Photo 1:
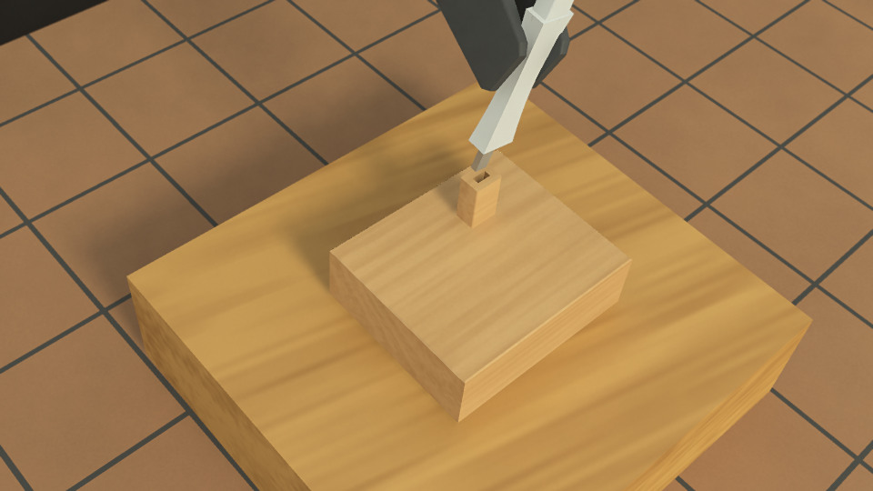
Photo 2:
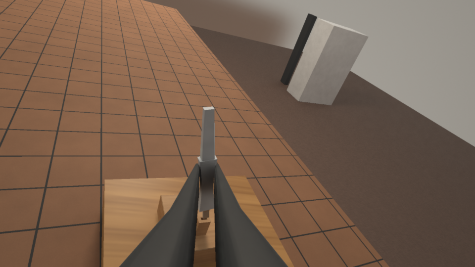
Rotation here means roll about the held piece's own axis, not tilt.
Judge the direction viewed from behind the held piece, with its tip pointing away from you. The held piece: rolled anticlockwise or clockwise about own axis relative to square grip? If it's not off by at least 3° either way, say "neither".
Anticlockwise

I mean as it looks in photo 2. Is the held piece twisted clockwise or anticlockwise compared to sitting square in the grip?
Anticlockwise
